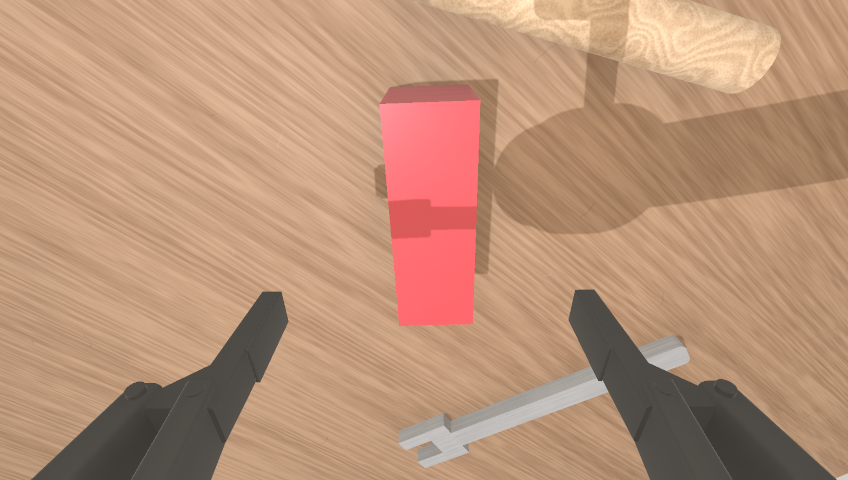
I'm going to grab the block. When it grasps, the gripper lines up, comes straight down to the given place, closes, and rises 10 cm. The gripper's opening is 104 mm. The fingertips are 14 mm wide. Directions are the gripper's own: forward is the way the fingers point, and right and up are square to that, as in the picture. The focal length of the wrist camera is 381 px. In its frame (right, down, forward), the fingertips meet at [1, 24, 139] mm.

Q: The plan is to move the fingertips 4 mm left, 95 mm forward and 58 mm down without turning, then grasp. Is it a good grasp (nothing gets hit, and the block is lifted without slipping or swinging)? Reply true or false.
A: true
